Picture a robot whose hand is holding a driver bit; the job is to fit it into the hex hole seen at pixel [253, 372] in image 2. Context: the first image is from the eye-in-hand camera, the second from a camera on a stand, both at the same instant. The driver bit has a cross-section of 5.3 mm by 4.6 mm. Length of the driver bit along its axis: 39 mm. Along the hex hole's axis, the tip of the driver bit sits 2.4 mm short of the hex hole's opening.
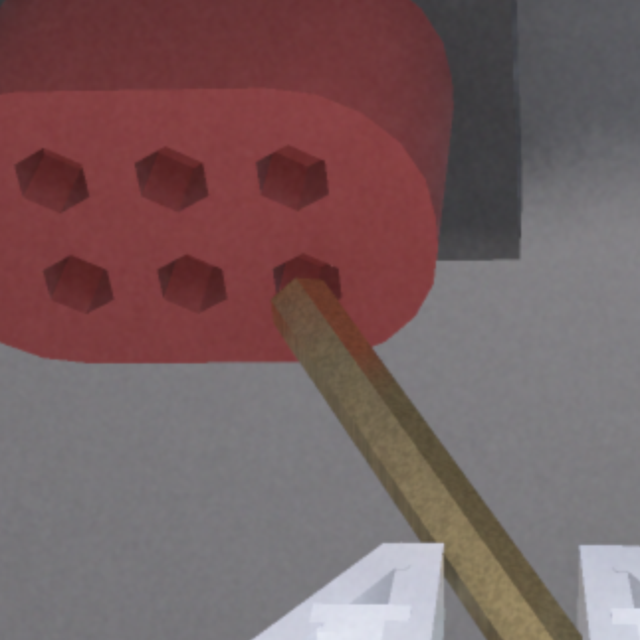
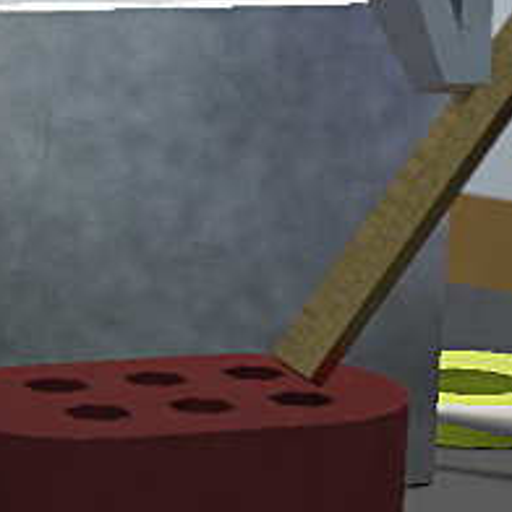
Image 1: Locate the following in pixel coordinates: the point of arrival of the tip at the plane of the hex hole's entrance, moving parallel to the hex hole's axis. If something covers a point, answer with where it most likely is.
(300, 280)
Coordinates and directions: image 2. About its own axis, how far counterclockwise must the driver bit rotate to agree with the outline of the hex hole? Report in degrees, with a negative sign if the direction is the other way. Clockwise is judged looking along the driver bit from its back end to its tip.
1.9
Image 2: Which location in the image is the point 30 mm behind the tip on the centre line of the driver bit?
(496, 87)
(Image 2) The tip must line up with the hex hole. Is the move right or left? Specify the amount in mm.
left, 3.7 mm
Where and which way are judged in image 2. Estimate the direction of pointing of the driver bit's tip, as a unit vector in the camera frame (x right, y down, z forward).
[-0.56, 0.82, 0.14]
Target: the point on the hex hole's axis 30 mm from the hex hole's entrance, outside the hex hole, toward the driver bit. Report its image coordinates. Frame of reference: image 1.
(224, 447)
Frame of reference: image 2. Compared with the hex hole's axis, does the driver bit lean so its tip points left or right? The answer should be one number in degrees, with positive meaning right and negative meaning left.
-32.4
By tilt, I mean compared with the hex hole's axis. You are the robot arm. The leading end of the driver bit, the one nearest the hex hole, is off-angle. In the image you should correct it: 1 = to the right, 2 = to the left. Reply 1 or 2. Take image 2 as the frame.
1
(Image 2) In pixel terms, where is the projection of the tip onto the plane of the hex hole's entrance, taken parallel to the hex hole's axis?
(294, 398)
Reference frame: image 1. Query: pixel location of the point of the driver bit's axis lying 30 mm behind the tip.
(484, 567)
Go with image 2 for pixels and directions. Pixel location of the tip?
(295, 372)
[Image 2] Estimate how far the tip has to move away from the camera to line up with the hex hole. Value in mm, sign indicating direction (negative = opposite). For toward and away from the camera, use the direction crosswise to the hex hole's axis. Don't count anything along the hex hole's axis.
9.4
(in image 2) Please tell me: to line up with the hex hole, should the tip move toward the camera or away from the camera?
away
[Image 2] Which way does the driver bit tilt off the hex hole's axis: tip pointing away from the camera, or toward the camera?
toward
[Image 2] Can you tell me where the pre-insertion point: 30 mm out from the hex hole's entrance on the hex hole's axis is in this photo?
(266, 44)
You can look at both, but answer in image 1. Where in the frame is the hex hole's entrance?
(292, 178)
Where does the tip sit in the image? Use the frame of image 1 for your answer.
(296, 299)
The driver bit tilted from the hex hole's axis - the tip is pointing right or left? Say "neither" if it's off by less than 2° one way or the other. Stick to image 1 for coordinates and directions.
left
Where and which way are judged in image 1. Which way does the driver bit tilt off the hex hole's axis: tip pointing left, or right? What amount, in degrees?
left, 33.1°
